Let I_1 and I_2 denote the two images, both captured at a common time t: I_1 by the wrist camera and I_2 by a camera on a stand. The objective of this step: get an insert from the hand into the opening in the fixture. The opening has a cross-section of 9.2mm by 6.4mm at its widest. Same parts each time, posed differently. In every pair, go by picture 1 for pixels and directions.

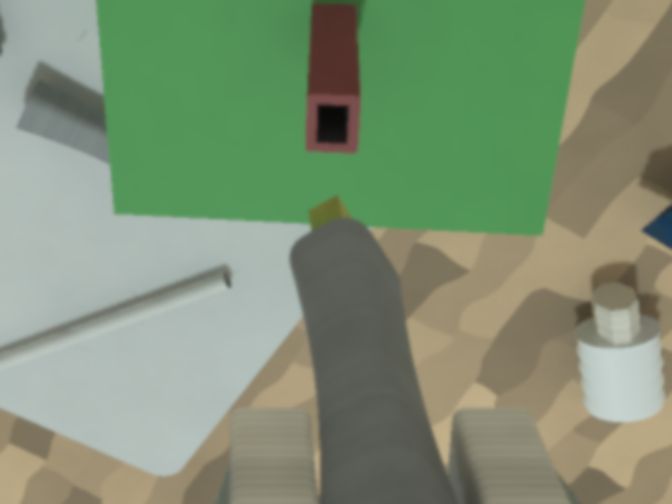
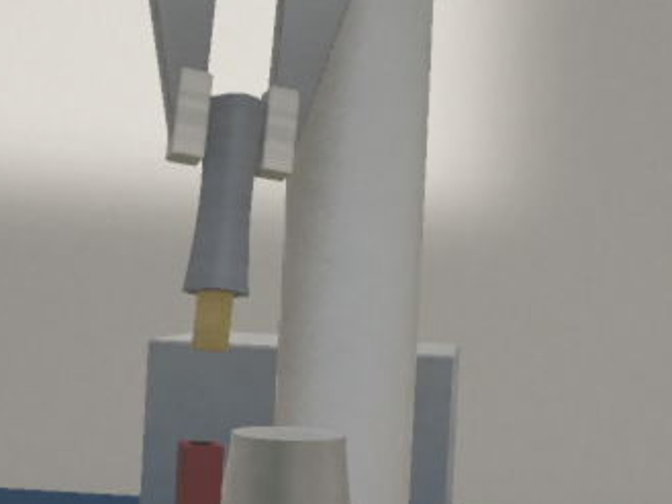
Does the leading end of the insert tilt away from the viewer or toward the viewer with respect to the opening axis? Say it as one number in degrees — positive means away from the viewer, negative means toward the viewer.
9.3
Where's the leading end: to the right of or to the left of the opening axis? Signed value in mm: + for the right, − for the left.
0.4
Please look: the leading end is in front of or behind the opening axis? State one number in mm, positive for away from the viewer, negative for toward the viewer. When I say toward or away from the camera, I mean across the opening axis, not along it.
2.7
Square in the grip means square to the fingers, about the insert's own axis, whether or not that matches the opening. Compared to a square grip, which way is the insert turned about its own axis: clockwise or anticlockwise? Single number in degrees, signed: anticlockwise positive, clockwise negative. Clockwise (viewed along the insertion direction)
31.7
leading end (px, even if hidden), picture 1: (334, 220)
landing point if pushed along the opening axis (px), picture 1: (334, 135)
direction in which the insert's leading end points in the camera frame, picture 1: [0.00, -0.31, 0.95]

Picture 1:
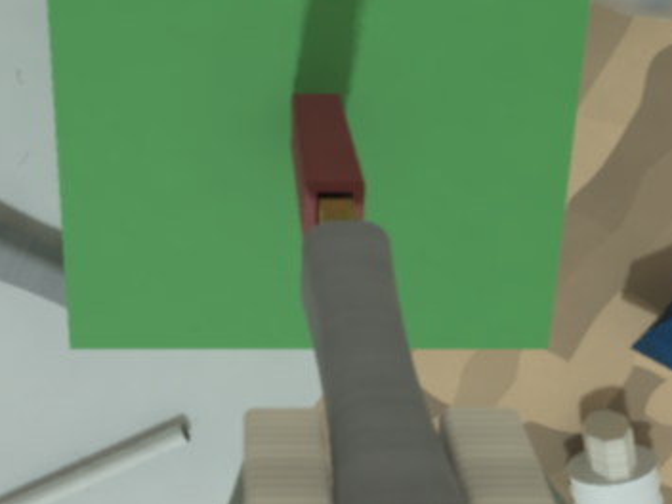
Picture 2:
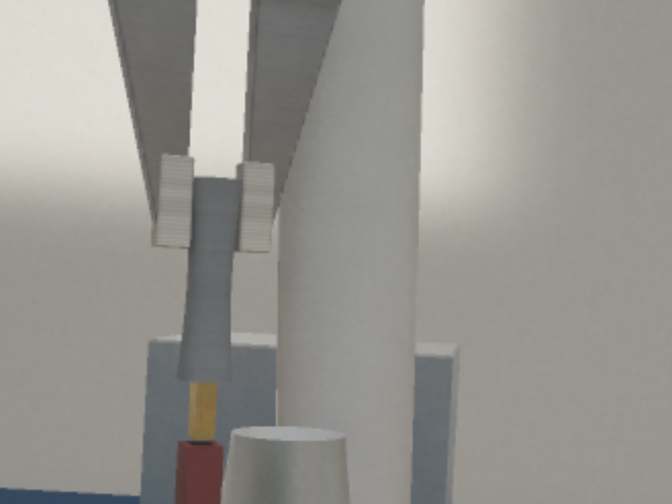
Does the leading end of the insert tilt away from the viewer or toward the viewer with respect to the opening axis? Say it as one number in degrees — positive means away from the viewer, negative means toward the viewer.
0.0
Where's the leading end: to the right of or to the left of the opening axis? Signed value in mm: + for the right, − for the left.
0.0
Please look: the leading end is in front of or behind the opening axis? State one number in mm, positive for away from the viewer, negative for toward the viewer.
0.0
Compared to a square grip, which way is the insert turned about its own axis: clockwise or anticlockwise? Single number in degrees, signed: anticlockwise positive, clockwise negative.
0.0
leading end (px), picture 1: (334, 220)
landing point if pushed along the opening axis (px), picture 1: (334, 215)
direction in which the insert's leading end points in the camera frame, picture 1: [0.00, -0.31, 0.95]

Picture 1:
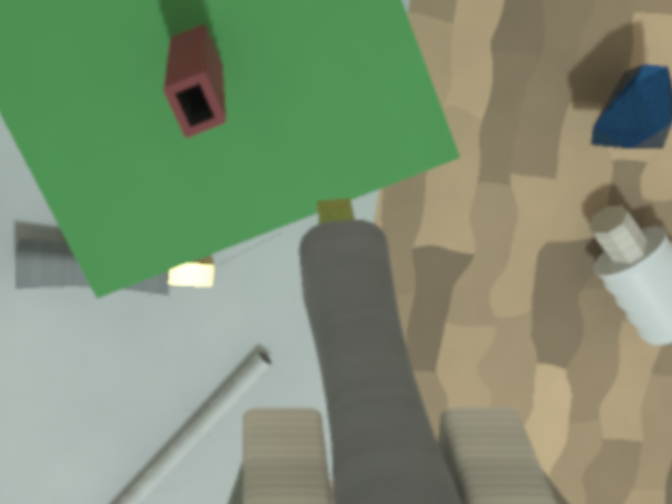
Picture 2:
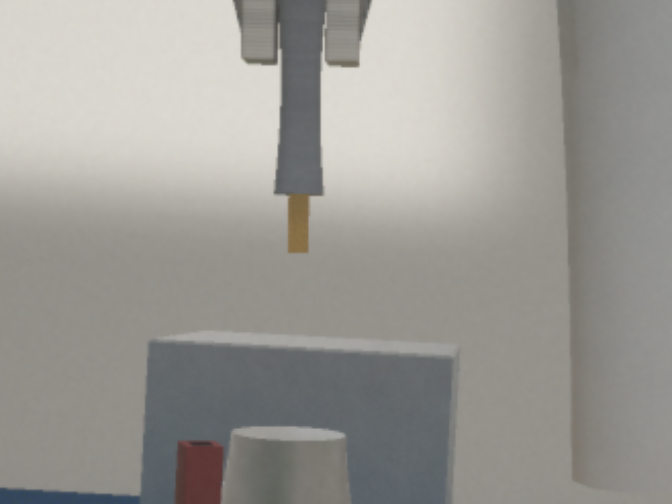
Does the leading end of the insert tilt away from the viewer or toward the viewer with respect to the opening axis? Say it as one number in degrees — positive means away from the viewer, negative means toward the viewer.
-1.5
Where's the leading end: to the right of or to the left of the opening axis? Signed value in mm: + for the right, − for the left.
24.7
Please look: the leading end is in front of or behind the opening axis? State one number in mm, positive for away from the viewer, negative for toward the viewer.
4.1
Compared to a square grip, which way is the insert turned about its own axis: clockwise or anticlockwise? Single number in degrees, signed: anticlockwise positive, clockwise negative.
5.7
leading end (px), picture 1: (334, 220)
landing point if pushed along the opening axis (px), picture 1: (302, 108)
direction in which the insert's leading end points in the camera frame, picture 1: [0.00, -0.31, 0.95]
